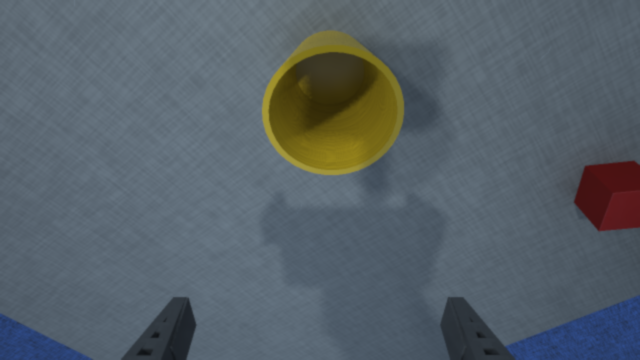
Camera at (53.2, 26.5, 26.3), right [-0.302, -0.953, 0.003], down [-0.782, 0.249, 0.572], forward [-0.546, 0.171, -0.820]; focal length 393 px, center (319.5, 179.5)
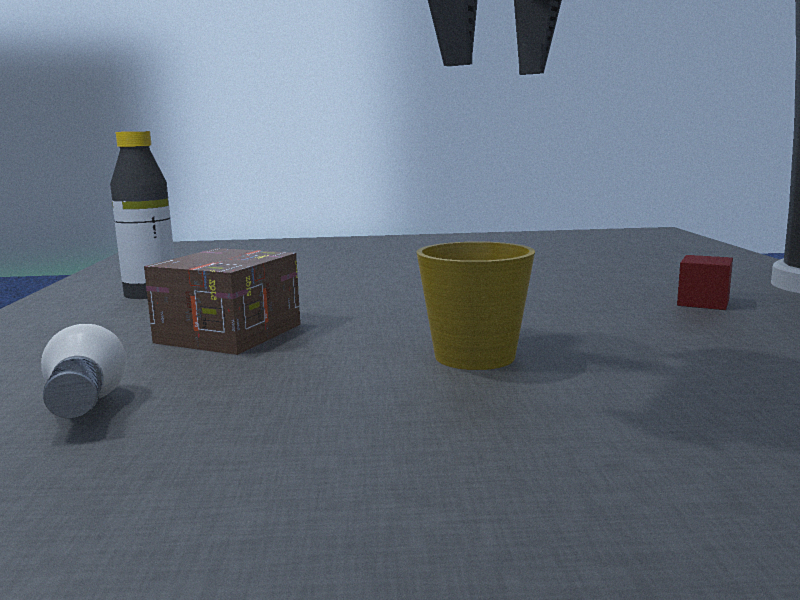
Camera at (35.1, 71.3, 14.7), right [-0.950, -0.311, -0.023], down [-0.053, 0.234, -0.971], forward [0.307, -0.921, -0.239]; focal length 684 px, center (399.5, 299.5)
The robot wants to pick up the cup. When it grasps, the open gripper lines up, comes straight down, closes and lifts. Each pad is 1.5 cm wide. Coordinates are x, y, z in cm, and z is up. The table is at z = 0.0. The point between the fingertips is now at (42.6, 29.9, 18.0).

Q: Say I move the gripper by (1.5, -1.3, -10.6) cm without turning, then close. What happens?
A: The fingers miss it, and close on air.

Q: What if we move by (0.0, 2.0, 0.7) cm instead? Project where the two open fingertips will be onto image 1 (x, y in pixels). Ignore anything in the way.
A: (133, 341) and (388, 340)

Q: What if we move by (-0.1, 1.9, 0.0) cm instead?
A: (145, 322) and (388, 322)

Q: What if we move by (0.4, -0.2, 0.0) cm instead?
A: (194, 303) and (449, 303)

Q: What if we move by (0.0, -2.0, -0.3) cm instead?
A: (247, 293) and (500, 293)
